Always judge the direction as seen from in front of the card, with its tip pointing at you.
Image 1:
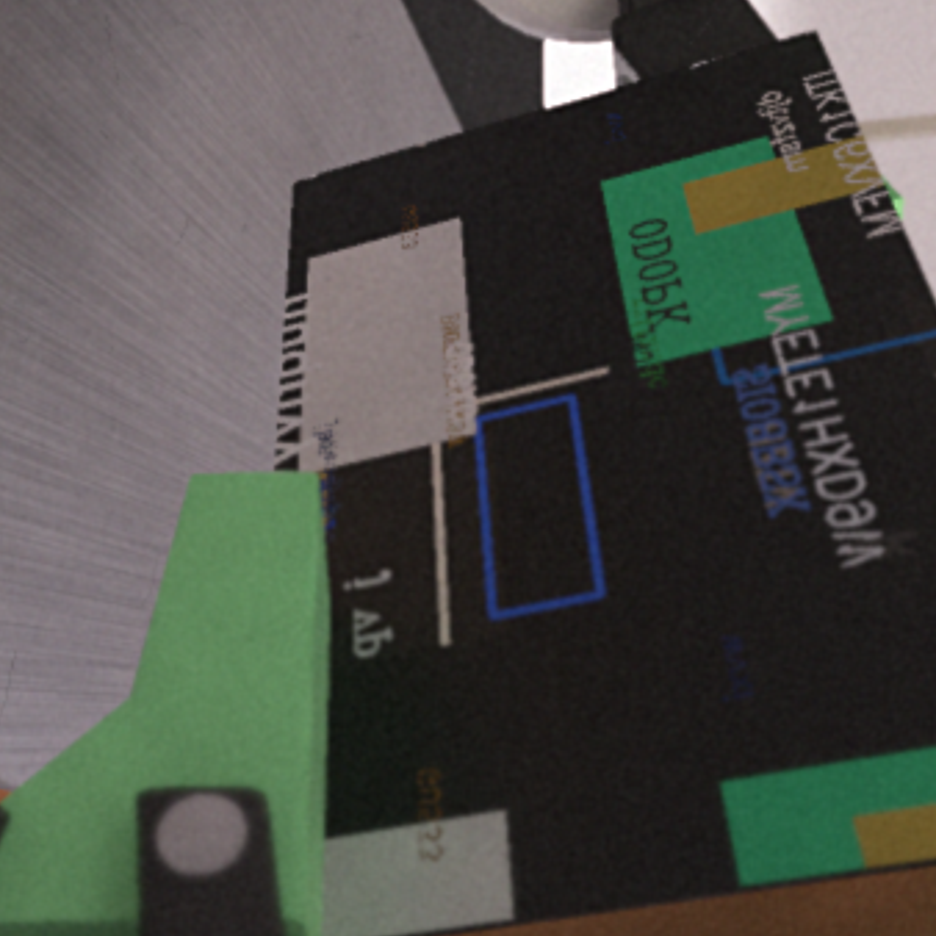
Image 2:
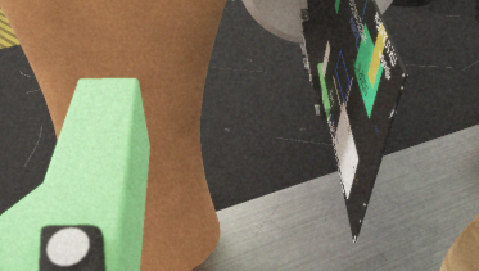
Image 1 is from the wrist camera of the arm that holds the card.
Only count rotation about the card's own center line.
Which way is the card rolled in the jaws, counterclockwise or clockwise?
clockwise
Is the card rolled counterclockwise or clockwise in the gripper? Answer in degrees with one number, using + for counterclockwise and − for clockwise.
-17
